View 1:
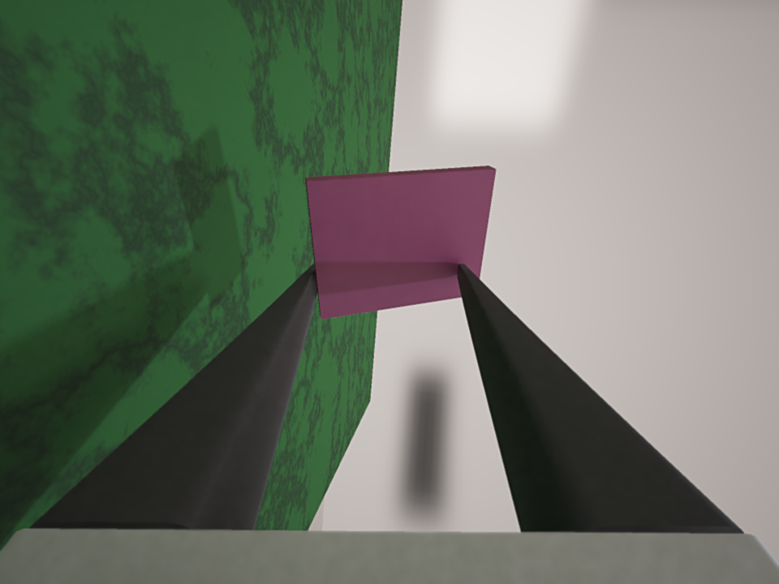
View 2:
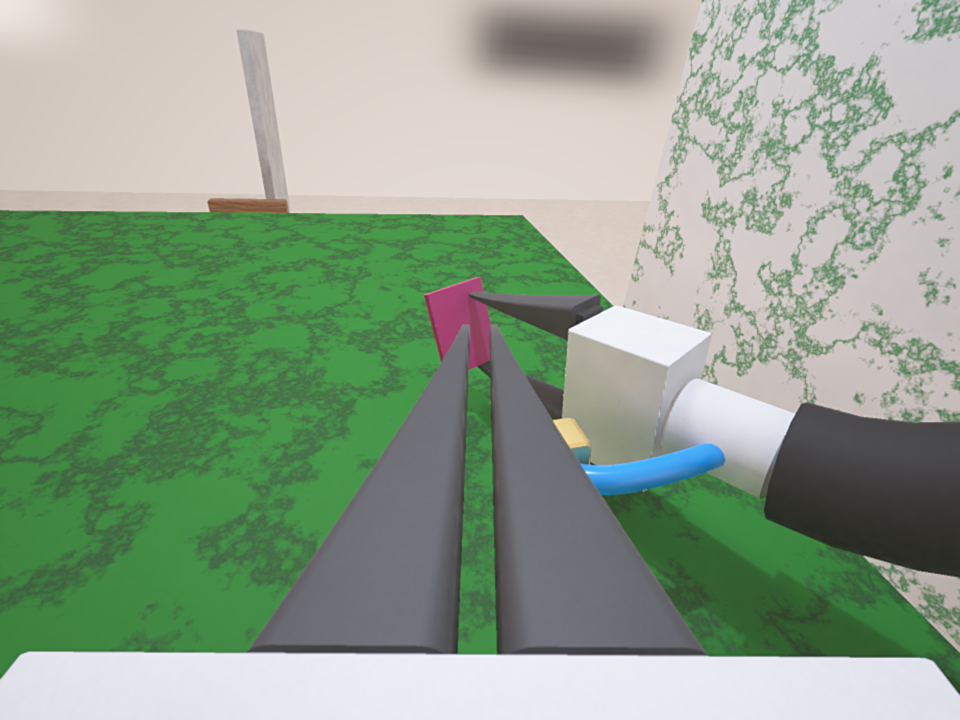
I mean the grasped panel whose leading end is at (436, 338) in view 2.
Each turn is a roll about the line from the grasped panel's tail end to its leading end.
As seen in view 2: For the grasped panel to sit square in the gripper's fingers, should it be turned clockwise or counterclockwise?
clockwise
